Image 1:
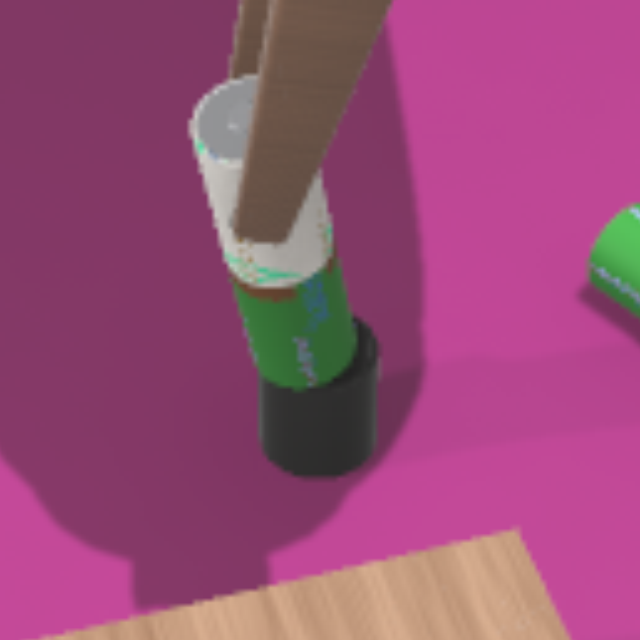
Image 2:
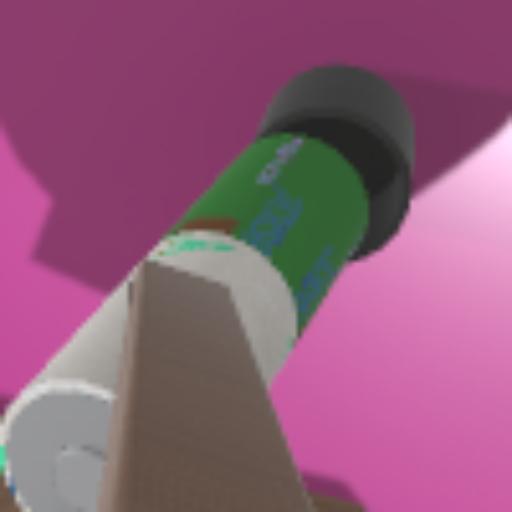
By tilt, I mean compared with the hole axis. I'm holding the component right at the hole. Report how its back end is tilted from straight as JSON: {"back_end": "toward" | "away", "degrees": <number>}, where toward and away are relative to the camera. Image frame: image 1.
{"back_end": "toward", "degrees": 10.0}

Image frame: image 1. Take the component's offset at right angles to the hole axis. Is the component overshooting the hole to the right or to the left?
left

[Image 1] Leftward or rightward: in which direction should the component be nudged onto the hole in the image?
Rightward

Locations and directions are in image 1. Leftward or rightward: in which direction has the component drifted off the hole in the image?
Leftward

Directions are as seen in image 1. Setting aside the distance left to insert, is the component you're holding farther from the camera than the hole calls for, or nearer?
Nearer

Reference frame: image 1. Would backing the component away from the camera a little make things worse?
No

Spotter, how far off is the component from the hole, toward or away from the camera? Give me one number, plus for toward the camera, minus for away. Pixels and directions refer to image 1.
+2.8 mm

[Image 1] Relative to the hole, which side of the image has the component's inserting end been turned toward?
Right

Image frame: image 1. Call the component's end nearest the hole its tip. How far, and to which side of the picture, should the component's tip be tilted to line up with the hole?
8.3° to the left
